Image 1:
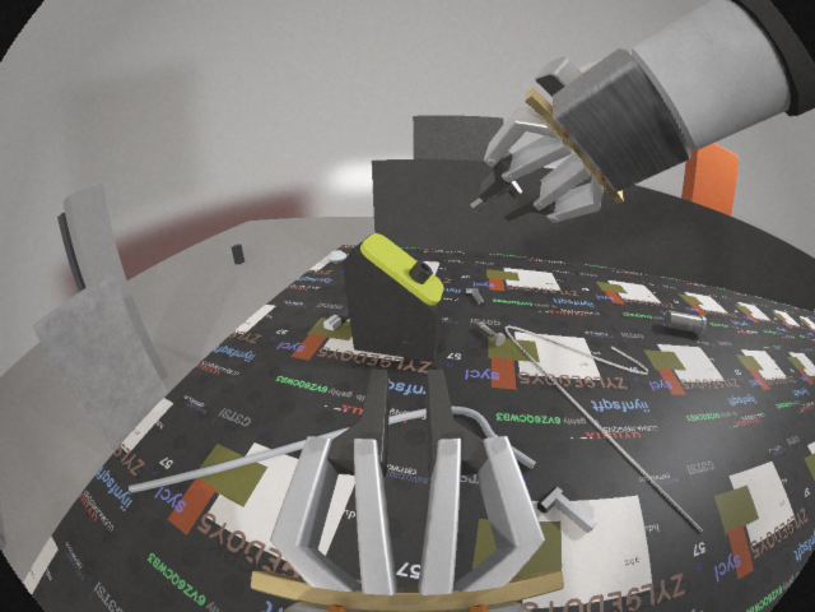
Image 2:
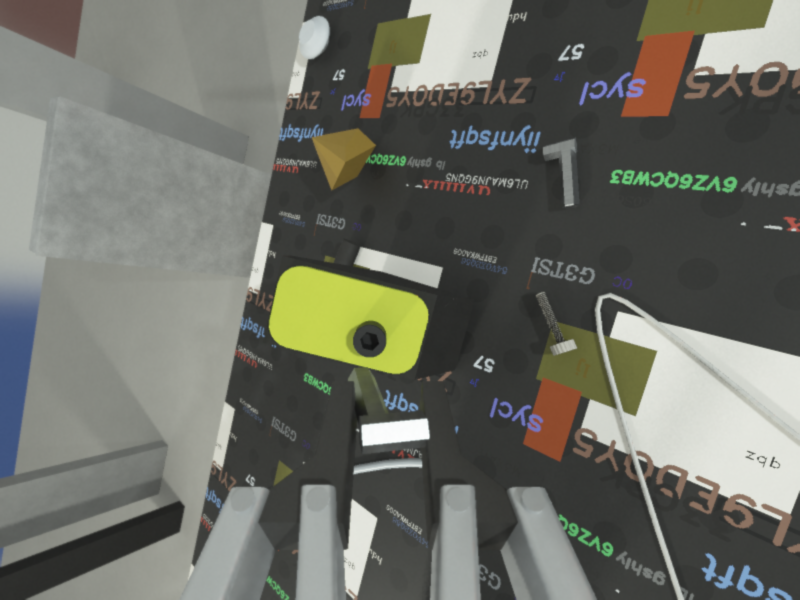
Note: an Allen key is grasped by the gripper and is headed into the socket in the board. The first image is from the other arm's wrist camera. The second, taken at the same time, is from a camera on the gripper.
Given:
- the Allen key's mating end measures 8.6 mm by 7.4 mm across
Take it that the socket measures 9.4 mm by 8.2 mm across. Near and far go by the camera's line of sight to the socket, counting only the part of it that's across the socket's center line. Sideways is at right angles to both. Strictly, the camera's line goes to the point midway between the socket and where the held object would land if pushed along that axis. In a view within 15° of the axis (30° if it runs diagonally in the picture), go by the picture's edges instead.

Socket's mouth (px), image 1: (425, 267)
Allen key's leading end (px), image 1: (473, 208)
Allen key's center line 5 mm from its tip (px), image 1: (478, 204)
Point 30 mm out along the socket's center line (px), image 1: (448, 239)
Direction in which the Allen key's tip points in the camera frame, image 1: [-0.71, 0.48, 0.51]
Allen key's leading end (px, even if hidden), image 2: (360, 377)
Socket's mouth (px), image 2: (369, 341)
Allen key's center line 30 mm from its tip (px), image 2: (376, 428)
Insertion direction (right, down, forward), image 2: [0.00, -0.12, 0.99]
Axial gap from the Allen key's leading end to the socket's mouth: 60 mm
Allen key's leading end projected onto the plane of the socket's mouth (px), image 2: (369, 336)
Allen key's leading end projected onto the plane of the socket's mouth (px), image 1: (425, 265)
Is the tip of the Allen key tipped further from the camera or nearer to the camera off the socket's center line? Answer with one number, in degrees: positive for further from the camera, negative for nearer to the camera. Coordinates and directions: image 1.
+1
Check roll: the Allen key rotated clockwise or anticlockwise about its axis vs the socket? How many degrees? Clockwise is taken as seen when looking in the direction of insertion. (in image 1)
Anticlockwise, 14°
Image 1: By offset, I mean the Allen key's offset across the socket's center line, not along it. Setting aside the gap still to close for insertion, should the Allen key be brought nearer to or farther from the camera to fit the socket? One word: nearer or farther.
nearer
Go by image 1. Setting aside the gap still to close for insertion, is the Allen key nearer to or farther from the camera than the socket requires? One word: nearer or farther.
farther
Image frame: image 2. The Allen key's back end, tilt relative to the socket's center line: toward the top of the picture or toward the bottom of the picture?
Down
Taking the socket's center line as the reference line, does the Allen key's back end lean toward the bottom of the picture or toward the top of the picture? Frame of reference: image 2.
Down
